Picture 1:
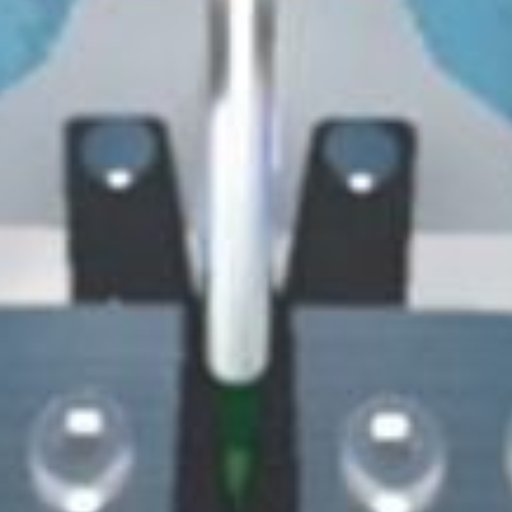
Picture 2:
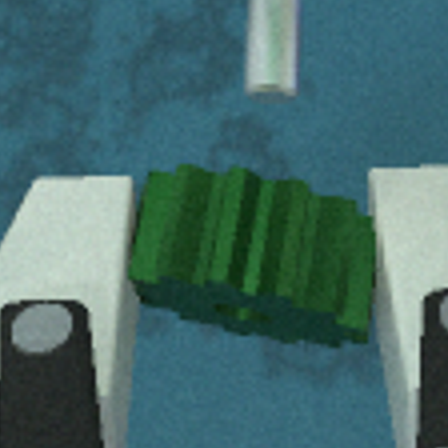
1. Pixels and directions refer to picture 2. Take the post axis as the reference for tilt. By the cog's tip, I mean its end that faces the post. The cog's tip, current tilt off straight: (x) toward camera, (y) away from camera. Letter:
y
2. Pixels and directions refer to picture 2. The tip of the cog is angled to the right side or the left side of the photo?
It is angled to the right side.
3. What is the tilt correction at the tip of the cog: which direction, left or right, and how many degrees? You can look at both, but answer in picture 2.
Left, 8.1°
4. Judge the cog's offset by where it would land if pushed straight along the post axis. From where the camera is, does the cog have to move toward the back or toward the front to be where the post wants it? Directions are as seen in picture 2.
front
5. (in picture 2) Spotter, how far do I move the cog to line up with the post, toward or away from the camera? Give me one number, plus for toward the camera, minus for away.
+5.8 mm
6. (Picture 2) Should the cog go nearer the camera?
Yes
